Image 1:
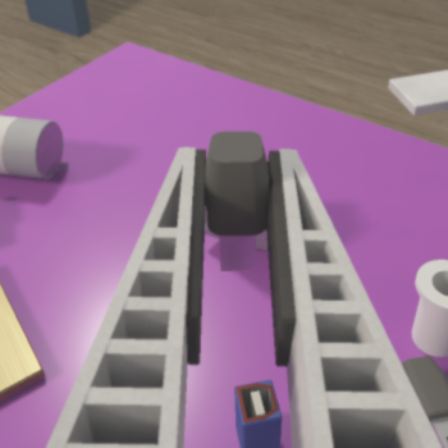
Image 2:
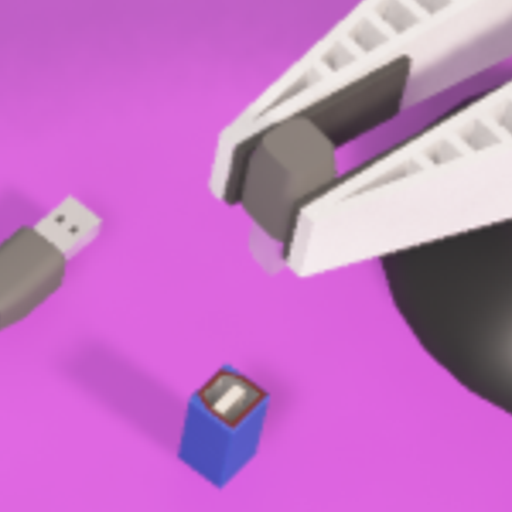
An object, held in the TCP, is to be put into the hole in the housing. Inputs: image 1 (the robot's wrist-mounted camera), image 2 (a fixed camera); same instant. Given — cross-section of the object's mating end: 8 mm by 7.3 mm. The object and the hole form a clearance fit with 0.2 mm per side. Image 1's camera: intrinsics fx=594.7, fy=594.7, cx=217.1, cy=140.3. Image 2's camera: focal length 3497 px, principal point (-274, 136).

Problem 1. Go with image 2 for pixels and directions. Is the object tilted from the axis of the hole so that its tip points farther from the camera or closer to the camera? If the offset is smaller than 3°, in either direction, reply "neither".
neither
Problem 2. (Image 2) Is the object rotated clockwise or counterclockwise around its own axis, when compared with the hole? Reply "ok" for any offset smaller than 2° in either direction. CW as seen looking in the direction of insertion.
clockwise
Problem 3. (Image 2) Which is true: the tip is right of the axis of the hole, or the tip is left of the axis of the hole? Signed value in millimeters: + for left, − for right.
-2.2
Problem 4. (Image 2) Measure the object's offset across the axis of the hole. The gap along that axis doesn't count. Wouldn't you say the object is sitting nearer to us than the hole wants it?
Yes
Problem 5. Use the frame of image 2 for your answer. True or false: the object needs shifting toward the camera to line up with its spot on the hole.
False
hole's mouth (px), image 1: (257, 401)
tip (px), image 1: (237, 257)
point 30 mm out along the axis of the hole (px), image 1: (257, 330)
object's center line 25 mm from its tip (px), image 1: (236, 166)
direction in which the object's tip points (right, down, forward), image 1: [0.03, 0.80, 0.59]
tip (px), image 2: (274, 251)
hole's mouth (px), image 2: (229, 396)
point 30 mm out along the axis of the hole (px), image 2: (249, 304)
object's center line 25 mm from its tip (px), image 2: (294, 162)
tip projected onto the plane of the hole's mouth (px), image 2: (238, 417)
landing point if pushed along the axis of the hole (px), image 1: (241, 395)
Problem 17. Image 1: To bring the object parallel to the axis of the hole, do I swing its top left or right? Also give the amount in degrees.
0°
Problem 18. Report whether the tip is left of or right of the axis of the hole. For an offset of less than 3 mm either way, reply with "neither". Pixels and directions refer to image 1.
left
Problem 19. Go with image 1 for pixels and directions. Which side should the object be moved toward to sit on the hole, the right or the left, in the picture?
right
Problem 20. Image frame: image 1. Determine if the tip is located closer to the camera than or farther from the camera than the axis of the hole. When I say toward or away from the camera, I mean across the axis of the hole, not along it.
farther
